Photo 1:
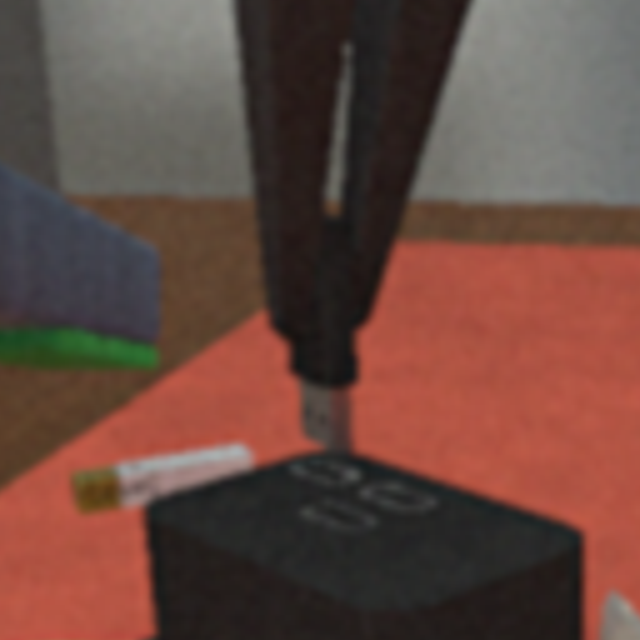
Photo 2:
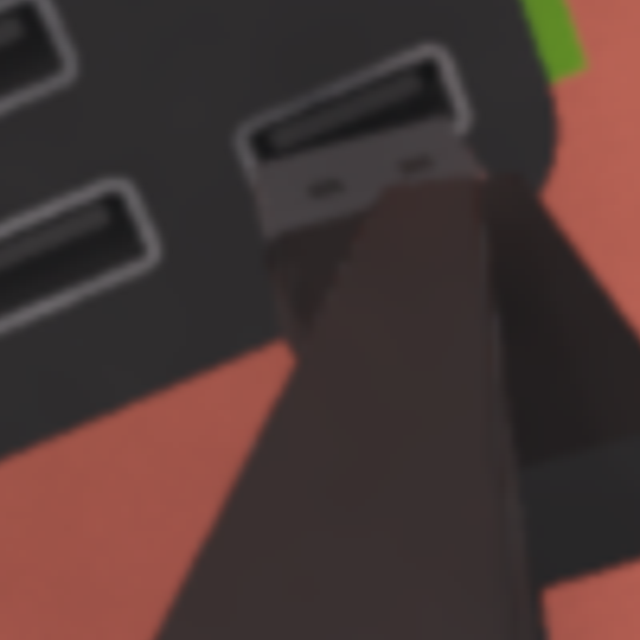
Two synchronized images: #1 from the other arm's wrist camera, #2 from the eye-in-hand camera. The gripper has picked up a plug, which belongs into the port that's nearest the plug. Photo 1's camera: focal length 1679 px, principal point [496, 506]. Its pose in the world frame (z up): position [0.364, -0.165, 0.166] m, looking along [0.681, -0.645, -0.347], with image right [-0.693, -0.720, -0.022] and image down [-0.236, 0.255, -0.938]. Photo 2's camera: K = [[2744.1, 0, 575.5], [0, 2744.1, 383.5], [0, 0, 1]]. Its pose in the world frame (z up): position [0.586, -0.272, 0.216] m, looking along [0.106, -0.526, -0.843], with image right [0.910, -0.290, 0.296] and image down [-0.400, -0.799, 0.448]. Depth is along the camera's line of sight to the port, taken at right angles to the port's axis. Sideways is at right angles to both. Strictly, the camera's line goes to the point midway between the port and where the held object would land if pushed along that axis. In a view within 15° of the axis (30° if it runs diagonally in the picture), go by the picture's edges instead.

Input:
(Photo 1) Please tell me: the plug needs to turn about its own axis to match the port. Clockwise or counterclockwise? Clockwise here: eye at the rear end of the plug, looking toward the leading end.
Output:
Counterclockwise

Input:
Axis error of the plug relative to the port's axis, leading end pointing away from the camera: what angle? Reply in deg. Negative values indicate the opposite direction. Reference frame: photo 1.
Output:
0
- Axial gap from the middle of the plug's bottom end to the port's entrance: 6 mm

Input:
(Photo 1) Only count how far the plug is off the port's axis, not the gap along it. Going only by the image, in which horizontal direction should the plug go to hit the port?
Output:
Leftward
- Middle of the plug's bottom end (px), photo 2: [355, 173]
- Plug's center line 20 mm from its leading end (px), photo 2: [441, 320]

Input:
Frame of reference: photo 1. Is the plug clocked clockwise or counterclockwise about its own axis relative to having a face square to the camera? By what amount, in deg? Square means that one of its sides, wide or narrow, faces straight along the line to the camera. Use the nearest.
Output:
Can't tell exactly from this view: probably between 17° counterclockwise and 53° counterclockwise. I'd look again from closer, or from another side.
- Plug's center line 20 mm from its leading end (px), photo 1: [321, 336]
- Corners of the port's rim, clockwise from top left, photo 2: [243, 133], [435, 52], [461, 123], [272, 203]
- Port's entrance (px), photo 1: [325, 471]
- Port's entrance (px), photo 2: [353, 128]
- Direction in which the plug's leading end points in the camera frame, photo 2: [-0.30, -0.45, 0.84]
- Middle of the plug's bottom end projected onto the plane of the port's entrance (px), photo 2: [332, 136]
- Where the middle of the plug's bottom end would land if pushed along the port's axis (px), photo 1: [329, 473]
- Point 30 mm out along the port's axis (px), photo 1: [315, 312]

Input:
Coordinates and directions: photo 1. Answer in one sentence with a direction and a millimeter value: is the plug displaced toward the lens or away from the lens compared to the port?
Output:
It is displaced 1 mm toward the lens.

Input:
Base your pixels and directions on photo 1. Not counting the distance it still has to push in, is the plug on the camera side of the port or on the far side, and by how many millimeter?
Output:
On the camera side, 1 mm.
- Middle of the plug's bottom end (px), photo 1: [327, 443]

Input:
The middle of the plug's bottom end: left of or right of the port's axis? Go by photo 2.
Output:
Left

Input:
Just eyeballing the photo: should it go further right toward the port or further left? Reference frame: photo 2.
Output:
It should go further right.
